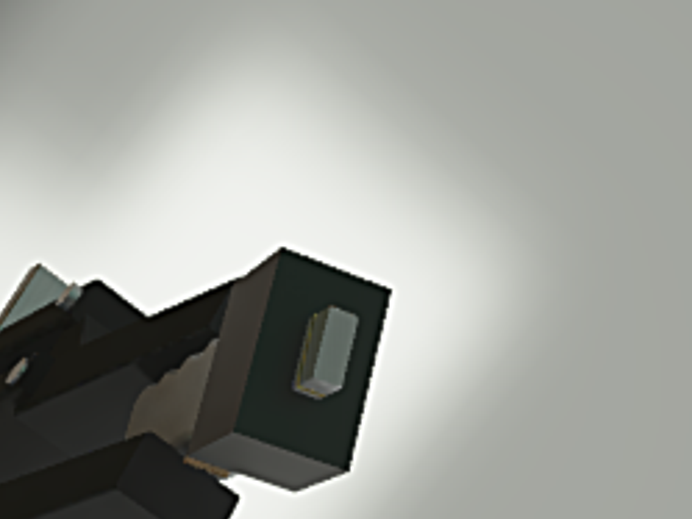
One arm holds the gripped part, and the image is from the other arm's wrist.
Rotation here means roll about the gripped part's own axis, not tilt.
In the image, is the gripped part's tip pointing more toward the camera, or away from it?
toward
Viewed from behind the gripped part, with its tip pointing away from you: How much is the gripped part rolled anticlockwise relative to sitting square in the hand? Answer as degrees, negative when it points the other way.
-15
